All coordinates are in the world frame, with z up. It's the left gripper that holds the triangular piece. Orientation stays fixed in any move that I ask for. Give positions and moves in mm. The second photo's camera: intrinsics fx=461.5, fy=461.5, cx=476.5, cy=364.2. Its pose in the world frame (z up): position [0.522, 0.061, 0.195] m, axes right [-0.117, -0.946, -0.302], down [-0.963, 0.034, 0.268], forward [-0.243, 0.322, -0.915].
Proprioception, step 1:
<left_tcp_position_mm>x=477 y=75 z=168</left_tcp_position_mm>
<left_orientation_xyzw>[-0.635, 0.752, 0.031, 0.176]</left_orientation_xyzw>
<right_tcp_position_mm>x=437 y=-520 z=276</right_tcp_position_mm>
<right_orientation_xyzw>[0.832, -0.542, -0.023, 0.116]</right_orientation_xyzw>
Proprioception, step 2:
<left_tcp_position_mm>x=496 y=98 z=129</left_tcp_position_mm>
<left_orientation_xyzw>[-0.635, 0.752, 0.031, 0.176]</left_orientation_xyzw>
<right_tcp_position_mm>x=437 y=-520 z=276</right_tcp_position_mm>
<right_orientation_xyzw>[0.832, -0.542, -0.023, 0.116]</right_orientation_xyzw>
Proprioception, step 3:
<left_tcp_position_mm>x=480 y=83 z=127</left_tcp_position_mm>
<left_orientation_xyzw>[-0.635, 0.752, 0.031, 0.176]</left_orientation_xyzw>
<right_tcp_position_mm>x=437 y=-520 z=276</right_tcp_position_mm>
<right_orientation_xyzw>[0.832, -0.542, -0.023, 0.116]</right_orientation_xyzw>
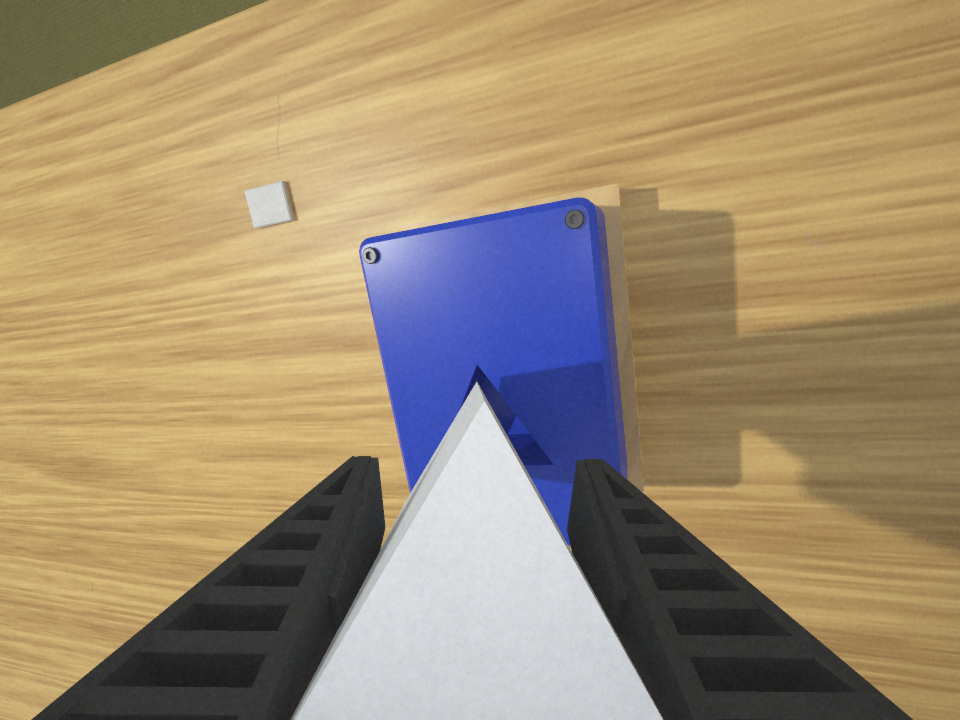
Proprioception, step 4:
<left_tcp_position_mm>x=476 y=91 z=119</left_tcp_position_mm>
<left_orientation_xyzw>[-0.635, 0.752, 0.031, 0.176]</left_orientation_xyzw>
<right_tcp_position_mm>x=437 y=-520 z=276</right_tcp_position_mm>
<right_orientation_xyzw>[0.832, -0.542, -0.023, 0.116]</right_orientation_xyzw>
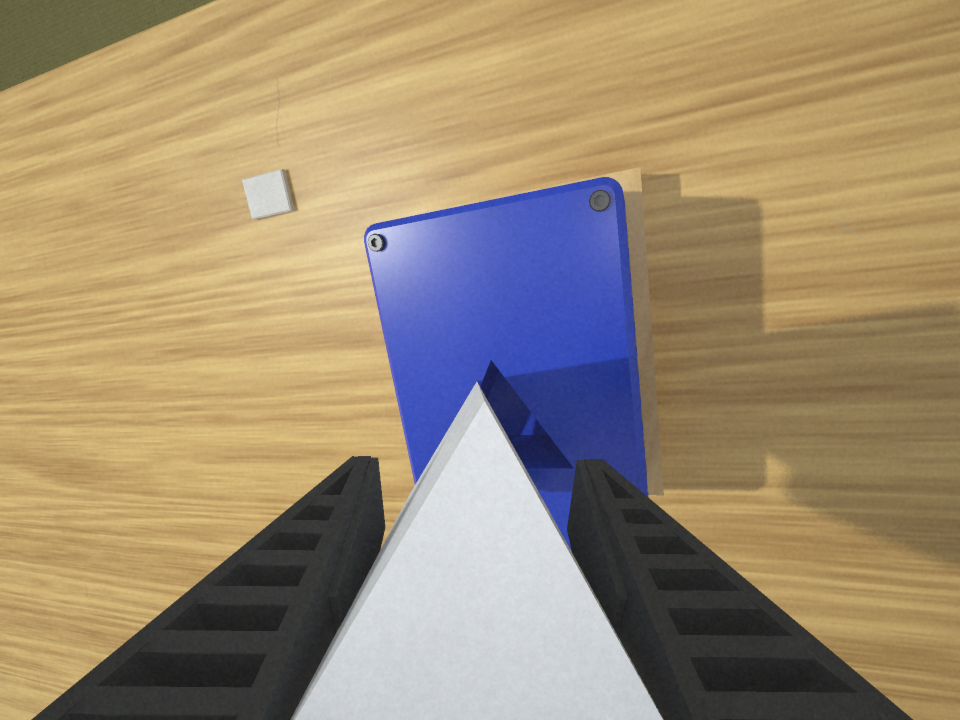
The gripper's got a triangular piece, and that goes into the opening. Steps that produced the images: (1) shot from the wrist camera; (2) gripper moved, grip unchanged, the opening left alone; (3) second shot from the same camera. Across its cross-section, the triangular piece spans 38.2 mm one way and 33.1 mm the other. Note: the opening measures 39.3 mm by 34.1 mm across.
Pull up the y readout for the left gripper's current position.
91

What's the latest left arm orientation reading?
[-0.635, 0.752, 0.031, 0.176]

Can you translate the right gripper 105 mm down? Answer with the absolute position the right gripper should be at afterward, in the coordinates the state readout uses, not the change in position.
x=437 y=-520 z=171
